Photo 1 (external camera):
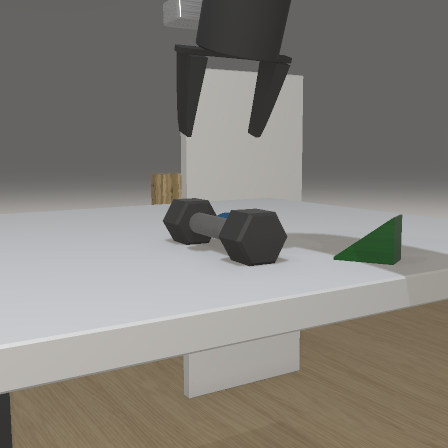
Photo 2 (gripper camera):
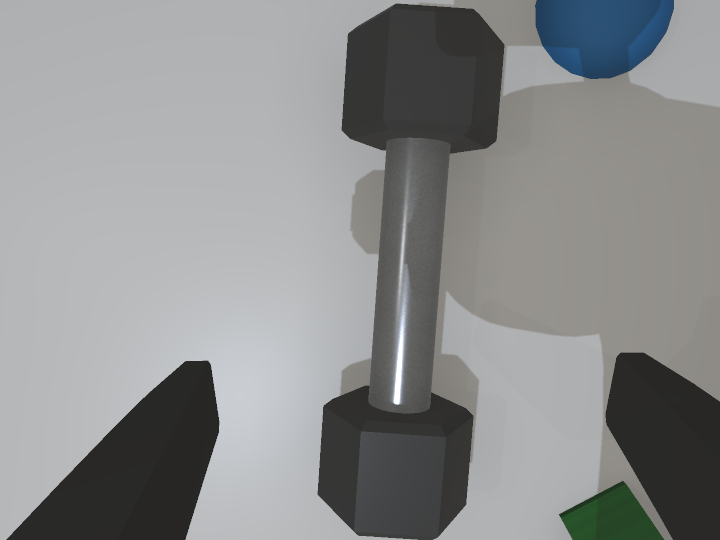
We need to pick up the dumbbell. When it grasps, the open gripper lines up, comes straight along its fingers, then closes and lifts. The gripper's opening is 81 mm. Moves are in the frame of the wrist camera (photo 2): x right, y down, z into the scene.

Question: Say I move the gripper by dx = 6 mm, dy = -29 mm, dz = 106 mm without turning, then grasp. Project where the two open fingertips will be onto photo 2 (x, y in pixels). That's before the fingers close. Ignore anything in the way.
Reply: (299, 260) and (504, 256)

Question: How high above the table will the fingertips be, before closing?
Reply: 18 mm

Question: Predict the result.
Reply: It's held firmly, and lifts cleanly.

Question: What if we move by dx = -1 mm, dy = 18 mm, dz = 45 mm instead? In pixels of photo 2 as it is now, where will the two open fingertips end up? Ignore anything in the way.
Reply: (251, 420) and (534, 414)
